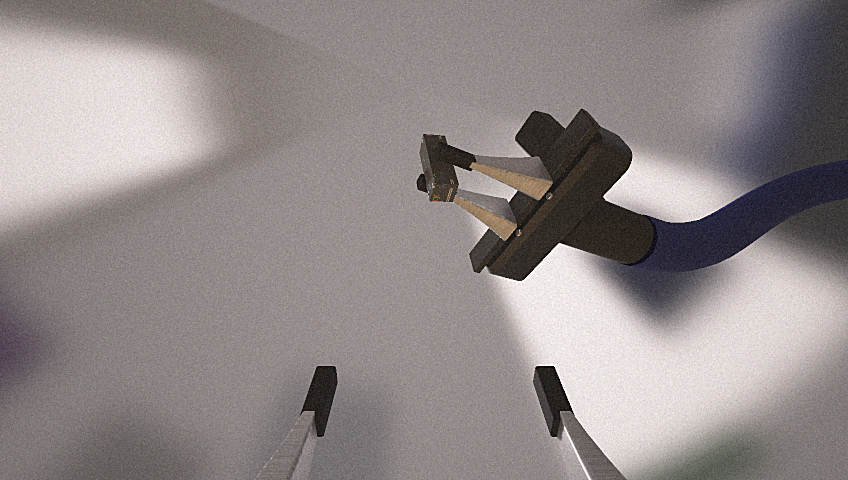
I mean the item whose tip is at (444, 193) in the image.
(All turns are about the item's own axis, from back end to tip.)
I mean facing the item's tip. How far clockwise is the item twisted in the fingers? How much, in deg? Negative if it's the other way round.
-17
